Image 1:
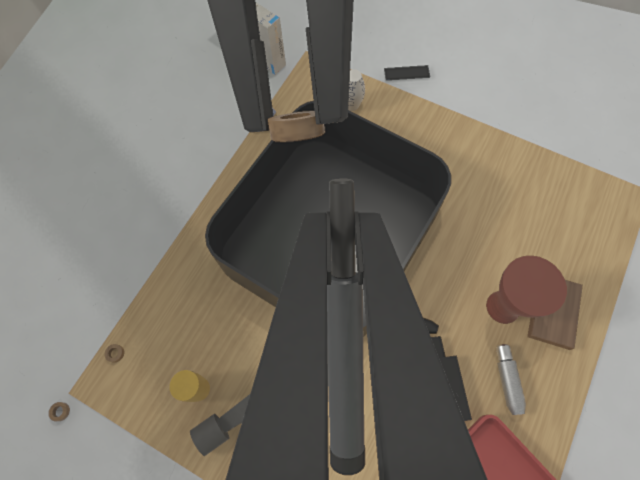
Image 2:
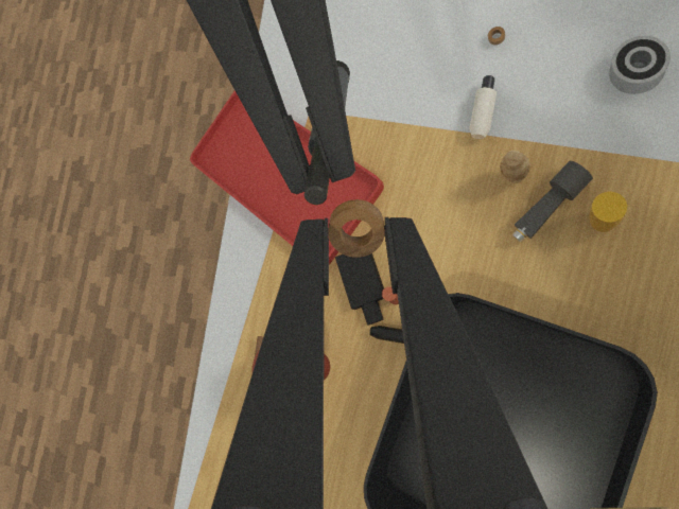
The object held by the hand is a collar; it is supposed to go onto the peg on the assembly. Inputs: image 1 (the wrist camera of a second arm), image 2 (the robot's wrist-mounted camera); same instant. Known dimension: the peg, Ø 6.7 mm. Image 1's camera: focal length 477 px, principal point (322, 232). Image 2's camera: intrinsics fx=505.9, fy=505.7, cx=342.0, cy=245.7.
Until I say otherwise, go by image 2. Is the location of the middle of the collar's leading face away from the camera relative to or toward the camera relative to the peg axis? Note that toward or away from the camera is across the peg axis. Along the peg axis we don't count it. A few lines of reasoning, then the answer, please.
Image 2: leading end at (356, 223), peg at (315, 196)
Image 1: leading end at (298, 136), peg at (341, 180)
Let g be the gap along the axis, d the offset away from image 2's camera, and s the offset to the right in image 2
s ≈ 12.3 mm
In image 2 it looks 5.0 mm out along the axis: 0.59 g + 0.8 d - 0.06 s = 5.0
In image 1 it looks 12.1 mm out along the axis: 0.99 g + 0.12 d + 0.06 s = 12.1
Solving: g = 11.6 mm, d = -1.4 mm
Answer: toward
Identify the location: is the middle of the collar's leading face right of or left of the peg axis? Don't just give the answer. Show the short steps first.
Leading end at (356, 223), peg at (315, 196)
Gap along the axis ≈ 11.6 mm
Pushed straight on, it lands at (358, 197)
Its miss has a component of 42.8 px right
Scale that way ≈ 3.48 px/mm
Offset = 42.8 / 3.48 = 12.3 mm
Answer: right
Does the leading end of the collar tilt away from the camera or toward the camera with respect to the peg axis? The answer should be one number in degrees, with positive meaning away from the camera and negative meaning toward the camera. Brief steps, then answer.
If it were straight, the collar would be seen about 39° from end-on
It's seen about 30° from end-on
Its rear end leans 39 - 30 = 9° toward the camera, so its leading end points away from the camera
Answer: 9
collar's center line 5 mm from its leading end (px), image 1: (295, 117)
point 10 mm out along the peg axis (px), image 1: (340, 141)
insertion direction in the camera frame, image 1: [0.03, 0.97, 0.24]
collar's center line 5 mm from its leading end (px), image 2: (356, 232)
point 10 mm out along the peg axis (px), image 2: (311, 218)
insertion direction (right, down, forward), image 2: [0.06, -0.66, 0.75]
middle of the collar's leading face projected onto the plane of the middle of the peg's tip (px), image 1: (299, 178)
